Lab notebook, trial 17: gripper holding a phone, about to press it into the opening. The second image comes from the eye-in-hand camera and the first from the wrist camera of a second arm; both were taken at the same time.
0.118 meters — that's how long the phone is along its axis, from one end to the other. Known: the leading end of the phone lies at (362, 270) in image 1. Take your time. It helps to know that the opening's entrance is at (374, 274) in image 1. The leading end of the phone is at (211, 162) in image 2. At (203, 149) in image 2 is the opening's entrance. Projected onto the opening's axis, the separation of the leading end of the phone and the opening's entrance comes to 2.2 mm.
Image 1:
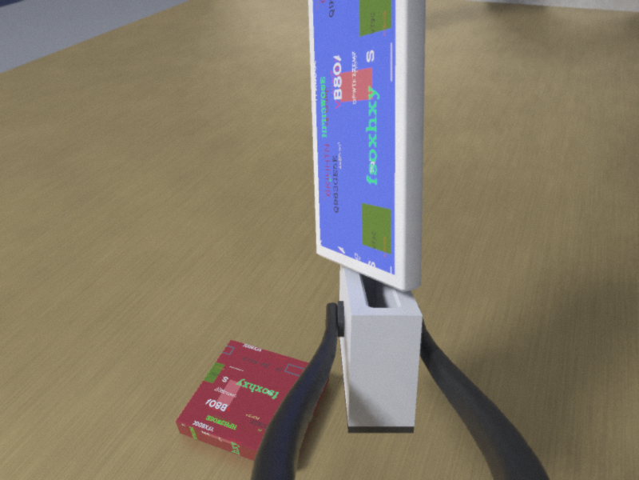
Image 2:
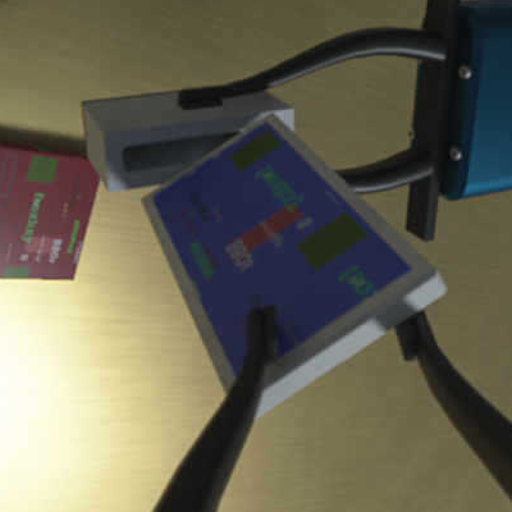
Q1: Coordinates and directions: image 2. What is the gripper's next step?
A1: Swing the phone's rear end 4° right and 2° toward the top of the picture, pivoting on its tip. Roll it 29° clockwise, as seen from its rear end. Shift the phone 2.0 mm left and 4.4 mm toward the top of the picture. Then guide it straight in.
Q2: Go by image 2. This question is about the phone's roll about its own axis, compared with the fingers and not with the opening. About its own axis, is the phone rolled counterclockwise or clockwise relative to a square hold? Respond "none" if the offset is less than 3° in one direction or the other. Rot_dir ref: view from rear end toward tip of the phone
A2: Counterclockwise
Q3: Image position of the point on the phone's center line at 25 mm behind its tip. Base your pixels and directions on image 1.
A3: (362, 201)
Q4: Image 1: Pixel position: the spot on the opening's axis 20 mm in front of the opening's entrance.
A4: (376, 221)
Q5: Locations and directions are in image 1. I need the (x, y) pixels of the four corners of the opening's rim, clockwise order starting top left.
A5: (355, 249), (377, 249), (399, 306), (369, 306)
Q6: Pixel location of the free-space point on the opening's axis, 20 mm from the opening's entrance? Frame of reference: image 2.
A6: (222, 168)
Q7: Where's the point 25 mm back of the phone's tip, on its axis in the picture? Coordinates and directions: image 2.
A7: (230, 190)
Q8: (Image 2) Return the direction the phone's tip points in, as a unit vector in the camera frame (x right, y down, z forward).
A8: [-0.29, -0.42, 0.86]
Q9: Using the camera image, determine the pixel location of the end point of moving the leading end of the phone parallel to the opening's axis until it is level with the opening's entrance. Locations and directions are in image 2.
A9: (209, 160)
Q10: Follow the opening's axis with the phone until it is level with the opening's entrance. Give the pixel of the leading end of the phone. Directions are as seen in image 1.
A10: (362, 275)
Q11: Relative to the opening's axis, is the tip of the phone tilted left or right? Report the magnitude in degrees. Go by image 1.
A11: 3° right
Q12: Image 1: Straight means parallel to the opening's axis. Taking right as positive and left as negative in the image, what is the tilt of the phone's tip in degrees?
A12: 3°
